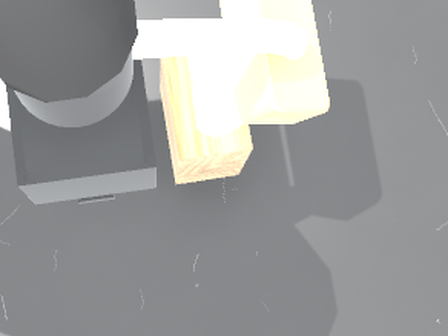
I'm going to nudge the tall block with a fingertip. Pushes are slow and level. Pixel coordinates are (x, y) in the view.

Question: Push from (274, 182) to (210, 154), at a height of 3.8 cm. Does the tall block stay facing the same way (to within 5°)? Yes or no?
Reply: No
